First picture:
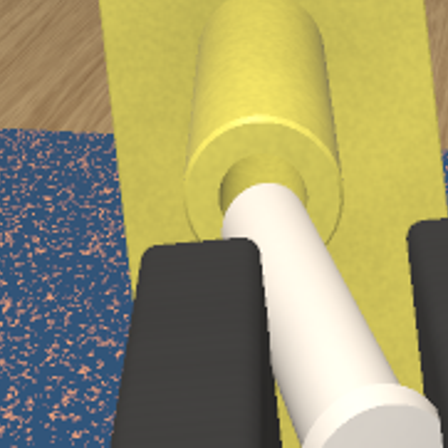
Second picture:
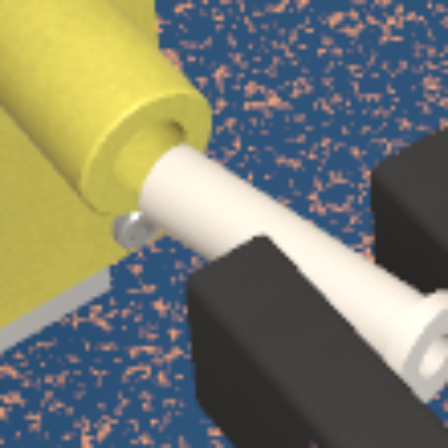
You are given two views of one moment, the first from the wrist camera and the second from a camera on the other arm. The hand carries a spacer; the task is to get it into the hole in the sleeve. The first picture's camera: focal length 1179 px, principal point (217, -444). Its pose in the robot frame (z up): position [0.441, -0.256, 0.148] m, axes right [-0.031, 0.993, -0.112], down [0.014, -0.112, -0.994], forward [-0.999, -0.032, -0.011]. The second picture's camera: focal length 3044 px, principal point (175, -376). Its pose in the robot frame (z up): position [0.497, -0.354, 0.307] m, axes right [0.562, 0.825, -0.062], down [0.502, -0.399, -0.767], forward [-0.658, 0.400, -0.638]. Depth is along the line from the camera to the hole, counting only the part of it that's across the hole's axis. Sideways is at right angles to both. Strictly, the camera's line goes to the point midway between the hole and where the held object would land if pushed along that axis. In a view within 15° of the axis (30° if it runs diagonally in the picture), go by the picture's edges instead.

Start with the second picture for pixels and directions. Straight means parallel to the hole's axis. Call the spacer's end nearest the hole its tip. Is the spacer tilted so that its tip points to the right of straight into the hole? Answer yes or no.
no
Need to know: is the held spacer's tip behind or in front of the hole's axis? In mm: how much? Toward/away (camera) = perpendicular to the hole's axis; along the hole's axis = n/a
behind, 1.0 mm
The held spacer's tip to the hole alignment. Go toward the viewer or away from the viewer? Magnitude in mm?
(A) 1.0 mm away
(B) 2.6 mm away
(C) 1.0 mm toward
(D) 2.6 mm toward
C
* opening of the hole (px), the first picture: (263, 197)
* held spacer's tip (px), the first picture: (264, 227)
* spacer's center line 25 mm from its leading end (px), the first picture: (352, 418)
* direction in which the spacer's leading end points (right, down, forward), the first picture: [-0.20, 0.03, 0.98]
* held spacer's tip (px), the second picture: (167, 182)
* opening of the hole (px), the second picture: (149, 155)
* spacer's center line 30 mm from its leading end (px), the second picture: (419, 346)
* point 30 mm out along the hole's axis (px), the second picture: (340, 367)
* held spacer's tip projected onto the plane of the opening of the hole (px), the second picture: (150, 162)
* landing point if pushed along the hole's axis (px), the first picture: (264, 209)
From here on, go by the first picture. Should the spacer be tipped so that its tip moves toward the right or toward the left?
Its tip should move toward the right.
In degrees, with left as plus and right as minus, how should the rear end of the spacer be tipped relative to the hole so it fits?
+13°
